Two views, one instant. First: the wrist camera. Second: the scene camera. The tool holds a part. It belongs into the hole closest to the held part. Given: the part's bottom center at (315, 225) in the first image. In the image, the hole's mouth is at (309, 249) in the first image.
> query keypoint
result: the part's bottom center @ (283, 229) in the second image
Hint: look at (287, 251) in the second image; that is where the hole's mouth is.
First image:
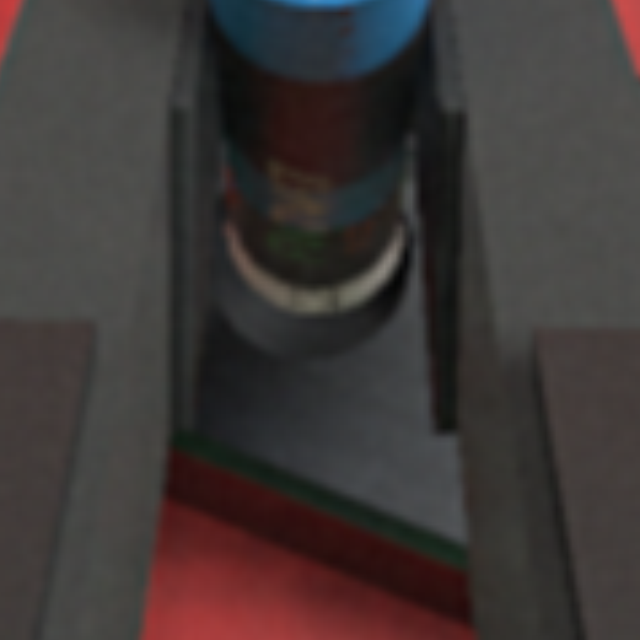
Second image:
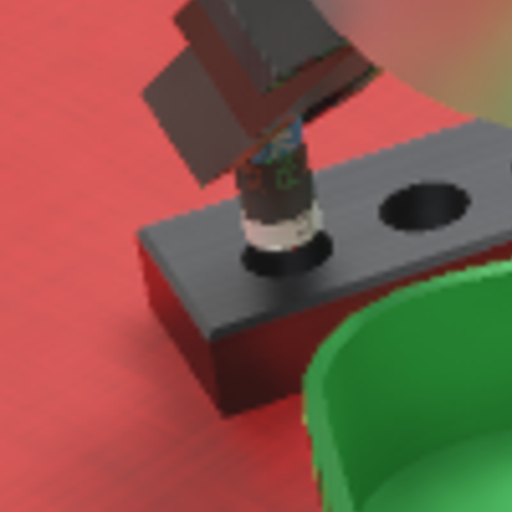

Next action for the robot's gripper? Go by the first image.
It's lined up and straight, so slide it straight in.
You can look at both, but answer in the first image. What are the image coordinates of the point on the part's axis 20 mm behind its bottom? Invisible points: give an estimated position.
(317, 99)
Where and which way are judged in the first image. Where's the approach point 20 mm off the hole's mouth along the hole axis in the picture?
(322, 121)
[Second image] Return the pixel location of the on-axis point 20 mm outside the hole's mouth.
(265, 128)
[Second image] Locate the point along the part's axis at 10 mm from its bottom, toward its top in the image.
(272, 170)
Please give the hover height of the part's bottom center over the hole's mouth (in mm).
3.4 mm
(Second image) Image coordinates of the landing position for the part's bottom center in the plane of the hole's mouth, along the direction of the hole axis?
(287, 250)
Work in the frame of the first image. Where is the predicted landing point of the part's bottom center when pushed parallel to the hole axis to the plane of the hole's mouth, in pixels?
(313, 245)
